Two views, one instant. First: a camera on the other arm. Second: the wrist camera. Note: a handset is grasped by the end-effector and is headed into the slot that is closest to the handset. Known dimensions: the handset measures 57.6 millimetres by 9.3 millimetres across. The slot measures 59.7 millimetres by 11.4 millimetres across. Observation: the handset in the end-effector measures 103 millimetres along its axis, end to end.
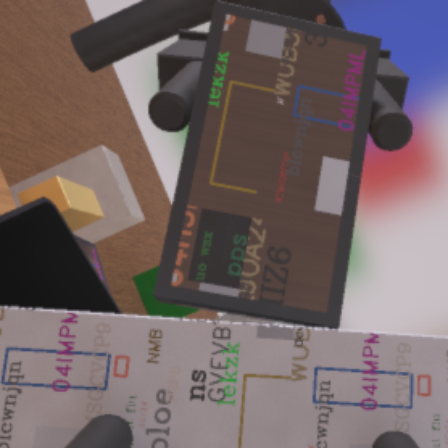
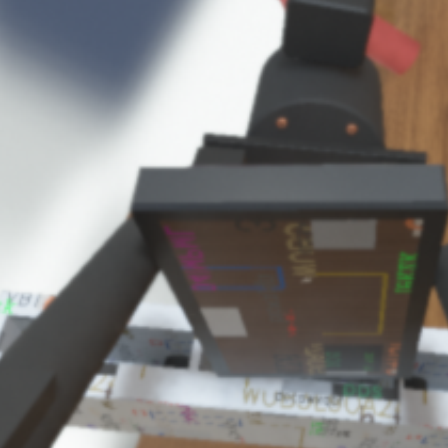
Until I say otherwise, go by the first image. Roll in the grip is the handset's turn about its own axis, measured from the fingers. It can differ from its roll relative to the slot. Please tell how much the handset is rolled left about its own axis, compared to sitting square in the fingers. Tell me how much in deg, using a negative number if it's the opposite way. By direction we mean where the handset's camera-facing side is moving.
-3

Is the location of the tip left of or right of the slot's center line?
Left

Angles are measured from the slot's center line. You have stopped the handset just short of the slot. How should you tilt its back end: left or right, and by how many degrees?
Left, 6°

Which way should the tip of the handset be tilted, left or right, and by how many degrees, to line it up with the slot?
Right, 6 degrees

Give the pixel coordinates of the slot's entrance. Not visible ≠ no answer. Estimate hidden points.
(261, 326)

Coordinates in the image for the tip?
(246, 316)

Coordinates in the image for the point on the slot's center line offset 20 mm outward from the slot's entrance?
(266, 263)

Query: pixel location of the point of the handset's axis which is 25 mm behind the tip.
(260, 240)

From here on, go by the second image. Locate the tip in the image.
(314, 362)

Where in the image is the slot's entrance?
(297, 359)

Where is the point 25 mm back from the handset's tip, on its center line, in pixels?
(310, 333)

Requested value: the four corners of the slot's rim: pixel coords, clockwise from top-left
(205, 331), (394, 348), (394, 388), (197, 370)

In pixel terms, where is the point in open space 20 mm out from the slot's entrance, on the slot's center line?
(300, 337)

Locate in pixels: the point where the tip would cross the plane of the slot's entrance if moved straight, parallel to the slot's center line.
(313, 365)

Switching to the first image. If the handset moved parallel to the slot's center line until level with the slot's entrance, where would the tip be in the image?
(246, 325)

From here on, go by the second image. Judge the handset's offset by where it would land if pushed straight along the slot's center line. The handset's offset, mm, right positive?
5 mm

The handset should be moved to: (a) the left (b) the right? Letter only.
a

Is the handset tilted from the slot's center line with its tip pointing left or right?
Right

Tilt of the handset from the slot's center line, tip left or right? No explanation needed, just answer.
Right

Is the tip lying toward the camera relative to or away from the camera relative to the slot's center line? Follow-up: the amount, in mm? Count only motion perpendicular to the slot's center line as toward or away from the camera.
Toward, 1 mm
